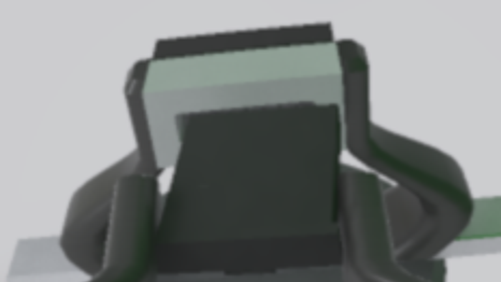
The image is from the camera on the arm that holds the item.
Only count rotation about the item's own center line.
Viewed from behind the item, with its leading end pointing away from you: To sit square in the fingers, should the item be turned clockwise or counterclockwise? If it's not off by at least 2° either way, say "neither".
Clockwise
